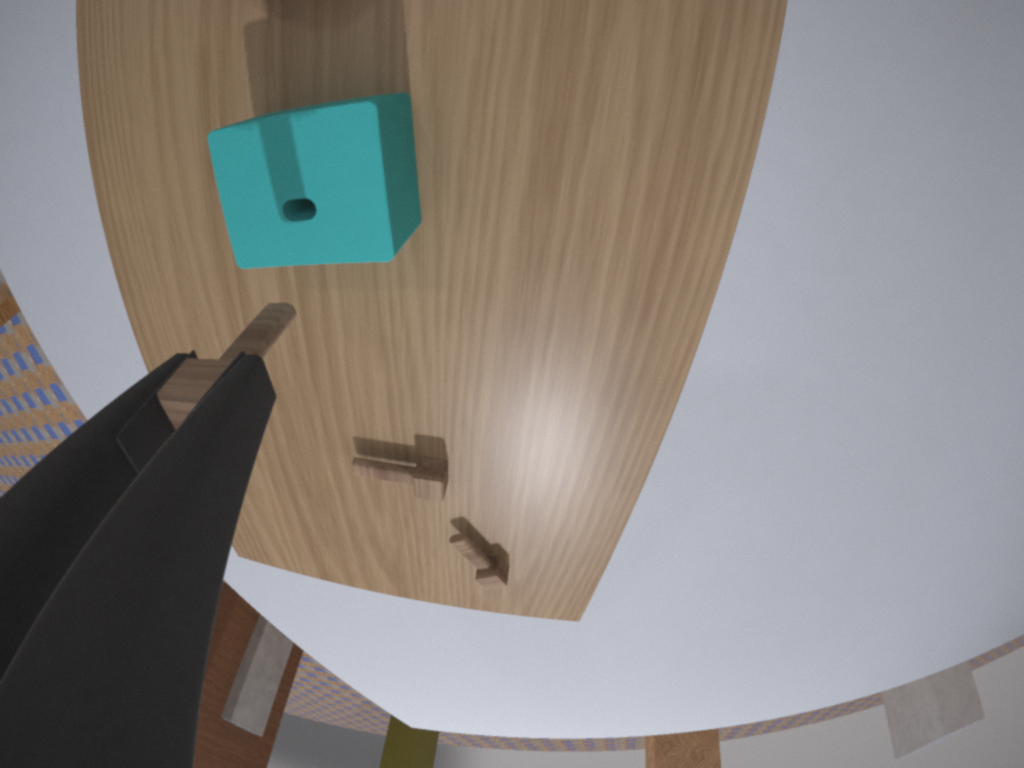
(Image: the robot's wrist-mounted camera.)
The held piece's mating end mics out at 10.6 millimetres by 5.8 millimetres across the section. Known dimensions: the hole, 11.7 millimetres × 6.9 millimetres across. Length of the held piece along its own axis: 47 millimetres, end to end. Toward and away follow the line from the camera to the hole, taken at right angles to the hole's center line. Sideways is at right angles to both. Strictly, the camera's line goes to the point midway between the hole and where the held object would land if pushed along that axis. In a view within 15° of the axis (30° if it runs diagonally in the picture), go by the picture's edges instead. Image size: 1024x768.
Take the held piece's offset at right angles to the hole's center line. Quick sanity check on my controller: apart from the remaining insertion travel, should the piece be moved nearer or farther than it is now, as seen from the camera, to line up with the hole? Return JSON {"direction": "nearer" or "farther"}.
{"direction": "nearer"}

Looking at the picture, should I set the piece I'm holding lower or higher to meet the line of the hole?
higher

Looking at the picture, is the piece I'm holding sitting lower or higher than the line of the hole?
lower
